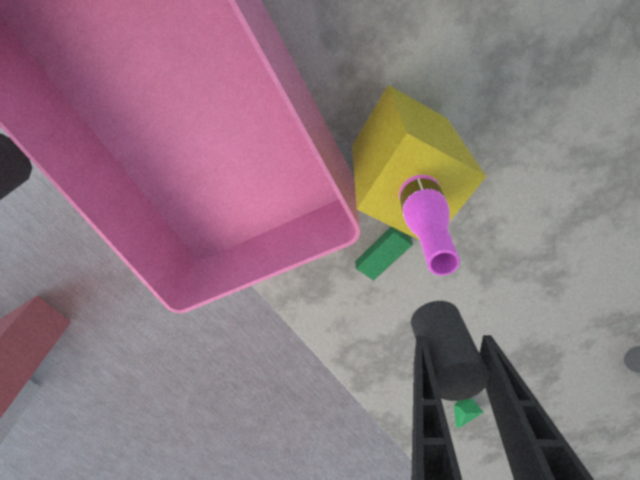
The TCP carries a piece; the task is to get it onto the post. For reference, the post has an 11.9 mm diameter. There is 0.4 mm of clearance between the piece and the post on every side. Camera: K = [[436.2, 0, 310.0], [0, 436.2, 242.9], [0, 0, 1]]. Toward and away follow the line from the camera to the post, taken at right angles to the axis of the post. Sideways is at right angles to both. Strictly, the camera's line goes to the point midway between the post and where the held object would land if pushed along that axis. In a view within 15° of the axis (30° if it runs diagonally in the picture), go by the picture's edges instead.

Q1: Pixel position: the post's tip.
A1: [443, 263]
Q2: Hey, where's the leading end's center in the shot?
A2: [434, 318]
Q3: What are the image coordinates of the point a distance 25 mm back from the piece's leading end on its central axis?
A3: [457, 375]
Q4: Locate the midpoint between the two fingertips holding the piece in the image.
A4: [451, 348]
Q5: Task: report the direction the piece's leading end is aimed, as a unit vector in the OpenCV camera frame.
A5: [-0.04, -0.54, 0.84]
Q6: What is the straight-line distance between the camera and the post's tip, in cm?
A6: 17.0 cm
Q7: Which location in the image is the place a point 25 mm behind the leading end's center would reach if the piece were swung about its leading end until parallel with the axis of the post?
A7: [450, 375]
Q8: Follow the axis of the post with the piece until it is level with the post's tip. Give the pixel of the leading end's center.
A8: [426, 286]
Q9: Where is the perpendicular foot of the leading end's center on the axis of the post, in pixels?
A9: [454, 294]
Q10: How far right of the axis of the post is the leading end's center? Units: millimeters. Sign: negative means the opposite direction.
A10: -8.6
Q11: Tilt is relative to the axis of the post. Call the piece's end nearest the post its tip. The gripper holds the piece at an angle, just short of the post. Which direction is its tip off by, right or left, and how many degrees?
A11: Left, 5 degrees
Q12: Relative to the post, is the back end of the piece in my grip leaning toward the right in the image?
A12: Yes
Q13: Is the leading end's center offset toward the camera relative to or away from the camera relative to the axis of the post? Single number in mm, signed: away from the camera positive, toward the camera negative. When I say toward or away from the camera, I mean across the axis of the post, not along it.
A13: 8.6
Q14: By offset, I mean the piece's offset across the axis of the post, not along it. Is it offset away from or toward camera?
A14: Away
